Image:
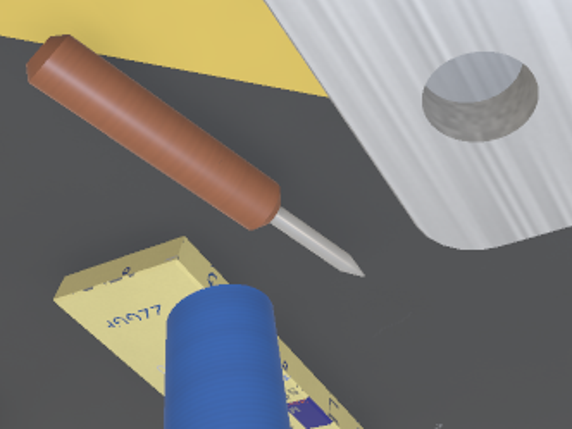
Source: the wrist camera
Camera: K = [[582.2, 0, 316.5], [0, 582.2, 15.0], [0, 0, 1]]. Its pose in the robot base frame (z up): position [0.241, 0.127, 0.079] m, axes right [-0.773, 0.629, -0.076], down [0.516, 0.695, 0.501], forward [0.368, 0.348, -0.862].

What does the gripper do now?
Tilt the gripped object's rear end 16 degrees to the left, pivoting on its leading end. Move the gripped object 27 mm to the right and 13 mm nearer to the camera. Then guide it straight in.
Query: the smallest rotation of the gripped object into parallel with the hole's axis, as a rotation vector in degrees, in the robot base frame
[9, 13, 0]
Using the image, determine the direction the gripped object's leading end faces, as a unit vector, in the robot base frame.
[0.22, -0.16, -0.96]
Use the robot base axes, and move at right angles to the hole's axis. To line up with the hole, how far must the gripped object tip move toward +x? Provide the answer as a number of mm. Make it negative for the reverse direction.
-30
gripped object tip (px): [220, 319]
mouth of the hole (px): [479, 99]
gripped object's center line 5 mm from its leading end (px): [223, 368]
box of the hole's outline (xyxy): [421, 51, 538, 142]
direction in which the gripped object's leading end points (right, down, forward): [-0.20, -0.48, 0.86]
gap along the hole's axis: 20 mm
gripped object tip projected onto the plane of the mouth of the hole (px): [254, 172]
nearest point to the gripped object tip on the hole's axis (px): [518, 245]
